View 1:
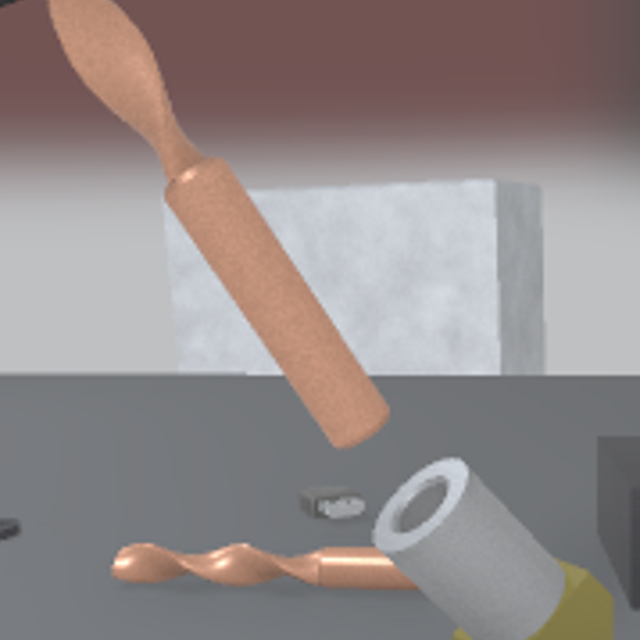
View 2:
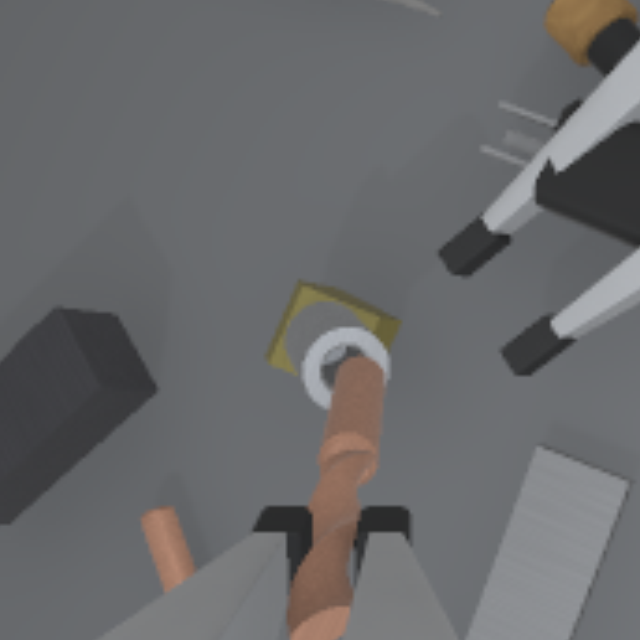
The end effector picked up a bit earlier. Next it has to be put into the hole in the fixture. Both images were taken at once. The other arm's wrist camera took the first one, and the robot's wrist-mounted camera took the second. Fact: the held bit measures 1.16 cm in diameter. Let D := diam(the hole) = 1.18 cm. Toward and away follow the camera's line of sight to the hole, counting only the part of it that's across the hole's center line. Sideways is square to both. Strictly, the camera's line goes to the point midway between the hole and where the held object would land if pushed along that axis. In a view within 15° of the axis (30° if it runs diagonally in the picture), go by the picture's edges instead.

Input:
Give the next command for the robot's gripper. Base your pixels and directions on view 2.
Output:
Tilt the bit's tail end 15° right and 3° up in the image, pivoting on its leading end. Shift the bit 3 mm down in the image. Then push it straight in.
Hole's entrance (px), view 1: [419, 504]
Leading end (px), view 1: [365, 433]
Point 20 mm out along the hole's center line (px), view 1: [346, 430]
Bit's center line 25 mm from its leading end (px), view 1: [281, 308]
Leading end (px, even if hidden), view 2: [361, 378]
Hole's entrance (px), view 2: [346, 370]
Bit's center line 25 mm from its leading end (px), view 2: [354, 416]
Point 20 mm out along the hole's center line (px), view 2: [363, 393]
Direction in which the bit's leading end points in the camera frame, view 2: [0.00, -0.33, 0.94]
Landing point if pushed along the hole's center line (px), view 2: [345, 358]
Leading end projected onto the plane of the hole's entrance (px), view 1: [431, 500]
